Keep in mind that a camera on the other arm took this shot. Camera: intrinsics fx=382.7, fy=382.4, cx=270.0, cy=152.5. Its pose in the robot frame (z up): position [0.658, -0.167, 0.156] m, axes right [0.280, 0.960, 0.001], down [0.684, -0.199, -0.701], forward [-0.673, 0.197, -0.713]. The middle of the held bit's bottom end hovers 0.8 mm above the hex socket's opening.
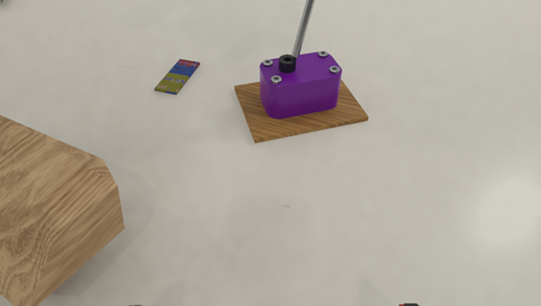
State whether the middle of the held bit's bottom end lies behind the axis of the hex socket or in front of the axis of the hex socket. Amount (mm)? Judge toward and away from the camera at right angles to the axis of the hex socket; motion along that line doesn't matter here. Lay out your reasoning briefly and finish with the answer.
Leading end at (295, 56), hex socket at (287, 58)
Gap along the axis ≈ 0.8 mm
Pushed straight in, it lands at (294, 57)
Its miss has a component of 1.5 px away from the viewer
Scale that way ≈ 0.91 px/mm
Offset = 1.5 / 0.91 = 1.6 mm
Answer: 1.6 mm behind

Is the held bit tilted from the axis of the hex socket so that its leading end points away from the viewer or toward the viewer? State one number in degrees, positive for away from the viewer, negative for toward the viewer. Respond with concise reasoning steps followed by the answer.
If it were straight, the held bit would be seen about 59° from end-on
It's seen about 74° from end-on
Its rear end leans 74 - 59 = 15° away from the viewer, so its leading end points toward the viewer
Answer: -15

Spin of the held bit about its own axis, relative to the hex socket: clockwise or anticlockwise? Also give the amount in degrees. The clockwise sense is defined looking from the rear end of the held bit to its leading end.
Unclear from this view: somewhere between 36 deg clockwise and 18 deg anticlockwise. I'd look again from closer, or from another side.

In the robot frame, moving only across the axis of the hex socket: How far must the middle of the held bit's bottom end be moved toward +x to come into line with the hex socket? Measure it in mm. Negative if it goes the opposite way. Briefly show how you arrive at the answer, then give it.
Move to the right ≈ -4.3 mm, along [0.34, 0.94, 0.00]
Move away from the viewer ≈ -1.7 mm, along [-0.94, 0.34, 0.00]
x: -4.3 × 0.34 + -1.7 × -0.94 = 0.1 mm
Answer: 0.1

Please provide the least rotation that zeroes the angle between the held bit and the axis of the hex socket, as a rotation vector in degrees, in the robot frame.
[17, 9, 0]

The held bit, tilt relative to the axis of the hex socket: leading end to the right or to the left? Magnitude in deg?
13 deg left

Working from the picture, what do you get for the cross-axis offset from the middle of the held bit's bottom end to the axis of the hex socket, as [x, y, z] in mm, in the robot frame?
[0.1, -4.6, 0.0]

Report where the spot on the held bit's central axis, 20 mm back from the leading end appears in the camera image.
(304, 22)

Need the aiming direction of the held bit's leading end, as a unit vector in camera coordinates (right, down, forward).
[-0.23, 0.83, 0.51]

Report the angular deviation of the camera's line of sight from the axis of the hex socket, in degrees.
58

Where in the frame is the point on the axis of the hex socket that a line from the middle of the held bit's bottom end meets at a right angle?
(287, 57)

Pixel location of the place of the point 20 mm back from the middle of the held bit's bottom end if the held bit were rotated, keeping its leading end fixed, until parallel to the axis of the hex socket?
(296, 24)
